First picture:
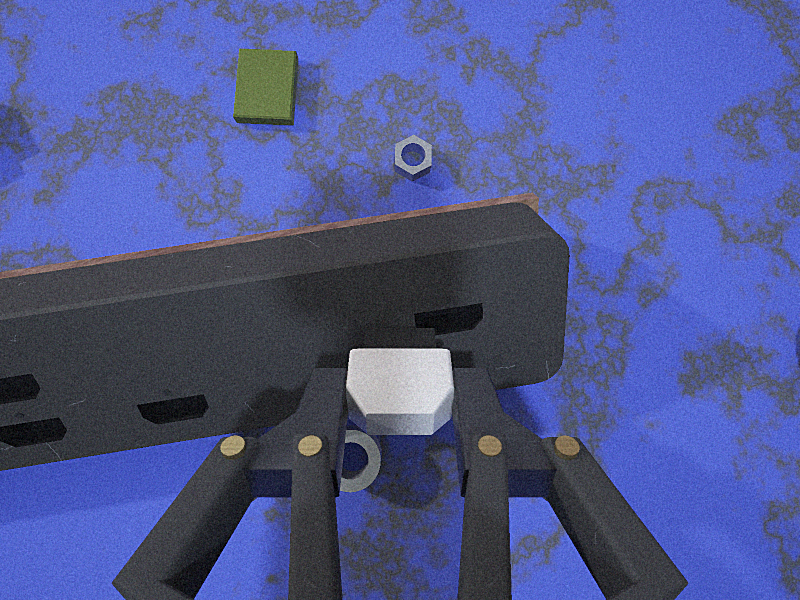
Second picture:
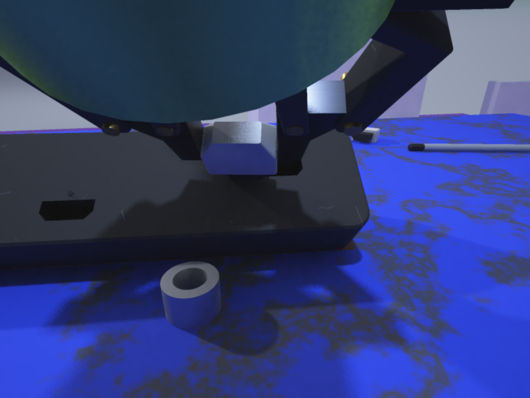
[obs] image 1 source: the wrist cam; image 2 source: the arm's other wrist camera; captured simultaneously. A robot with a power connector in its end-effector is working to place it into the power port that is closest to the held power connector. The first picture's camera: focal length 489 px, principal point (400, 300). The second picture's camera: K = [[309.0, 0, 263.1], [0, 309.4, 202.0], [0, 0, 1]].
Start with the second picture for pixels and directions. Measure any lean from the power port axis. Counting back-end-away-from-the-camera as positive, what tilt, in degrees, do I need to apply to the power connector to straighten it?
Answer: 10 degrees
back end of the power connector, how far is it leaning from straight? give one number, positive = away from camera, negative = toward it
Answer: -10°
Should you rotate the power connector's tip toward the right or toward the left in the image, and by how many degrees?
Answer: Toward the left, 6°
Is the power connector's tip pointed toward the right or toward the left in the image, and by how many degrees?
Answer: Toward the right, 6°
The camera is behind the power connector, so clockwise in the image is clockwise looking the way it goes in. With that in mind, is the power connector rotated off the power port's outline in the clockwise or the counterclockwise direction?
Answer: It's rotated off in the clockwise direction.
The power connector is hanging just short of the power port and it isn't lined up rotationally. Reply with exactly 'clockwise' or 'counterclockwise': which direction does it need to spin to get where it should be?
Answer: counterclockwise
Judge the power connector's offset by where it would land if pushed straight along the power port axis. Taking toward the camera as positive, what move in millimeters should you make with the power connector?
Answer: -4.4 mm
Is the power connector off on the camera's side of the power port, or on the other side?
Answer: the camera's side
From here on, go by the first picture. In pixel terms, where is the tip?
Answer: (399, 337)
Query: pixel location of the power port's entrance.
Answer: (449, 320)
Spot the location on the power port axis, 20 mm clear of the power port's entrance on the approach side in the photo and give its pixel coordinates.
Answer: (465, 365)
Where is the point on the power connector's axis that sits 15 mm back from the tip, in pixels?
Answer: (399, 379)
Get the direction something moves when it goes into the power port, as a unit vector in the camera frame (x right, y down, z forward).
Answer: [-0.11, -0.49, 0.87]
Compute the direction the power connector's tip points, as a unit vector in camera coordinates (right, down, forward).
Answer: [0.00, -0.62, 0.78]
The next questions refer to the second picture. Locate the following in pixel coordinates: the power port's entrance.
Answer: (280, 167)
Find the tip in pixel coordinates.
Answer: (246, 171)
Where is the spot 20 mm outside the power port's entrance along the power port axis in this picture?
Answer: (286, 135)
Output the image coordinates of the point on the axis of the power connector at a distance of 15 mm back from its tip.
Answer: (241, 153)
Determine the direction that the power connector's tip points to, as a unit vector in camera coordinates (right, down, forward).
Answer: [0.05, 0.33, 0.94]
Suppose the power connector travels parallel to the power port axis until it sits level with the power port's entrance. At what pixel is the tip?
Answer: (246, 173)
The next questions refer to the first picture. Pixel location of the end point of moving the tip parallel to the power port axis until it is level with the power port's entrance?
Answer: (399, 335)
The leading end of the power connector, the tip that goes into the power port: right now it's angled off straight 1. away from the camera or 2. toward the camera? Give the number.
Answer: 2
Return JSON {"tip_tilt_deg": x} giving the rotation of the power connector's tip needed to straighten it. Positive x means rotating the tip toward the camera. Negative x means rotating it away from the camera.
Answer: {"tip_tilt_deg": -7}
